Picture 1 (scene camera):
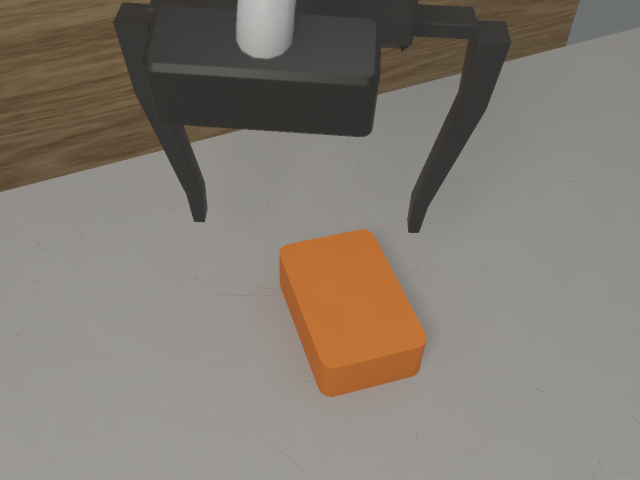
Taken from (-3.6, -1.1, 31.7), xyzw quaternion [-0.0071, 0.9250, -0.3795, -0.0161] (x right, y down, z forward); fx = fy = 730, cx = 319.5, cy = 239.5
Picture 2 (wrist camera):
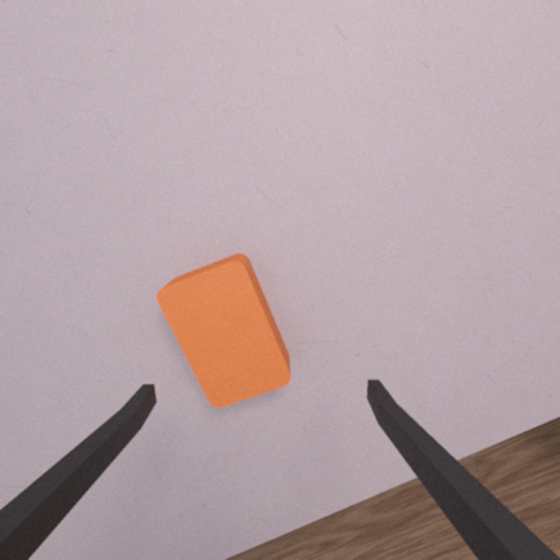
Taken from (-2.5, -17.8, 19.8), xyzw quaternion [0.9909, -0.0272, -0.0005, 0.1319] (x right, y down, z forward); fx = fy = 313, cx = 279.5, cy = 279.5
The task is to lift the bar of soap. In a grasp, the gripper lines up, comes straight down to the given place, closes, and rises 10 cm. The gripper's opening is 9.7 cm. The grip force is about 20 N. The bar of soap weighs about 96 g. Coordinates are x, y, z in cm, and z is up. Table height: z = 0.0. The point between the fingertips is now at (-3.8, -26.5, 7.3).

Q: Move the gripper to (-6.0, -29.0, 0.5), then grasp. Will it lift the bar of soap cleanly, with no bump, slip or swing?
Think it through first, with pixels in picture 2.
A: Open fingertips: (166, 366) and (306, 363)
Their height above the table: 0.5 cm
Way in: clear.
The fingers overlap it by 2.0 cm from their tips.
Width at the pads: 5.8 cm
Once gripped, the pads press on it about 10° from head-on.
Weight: about 96 g
Center of mass: (229, 330), 3.1 cm horizontally from the middle of where it's gripped
The pads can hold that.
Answer: Yes.

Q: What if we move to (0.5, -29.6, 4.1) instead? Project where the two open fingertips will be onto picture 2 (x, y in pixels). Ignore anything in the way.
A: (257, 402) and (423, 399)

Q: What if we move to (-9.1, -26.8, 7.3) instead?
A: (42, 405) and (252, 401)
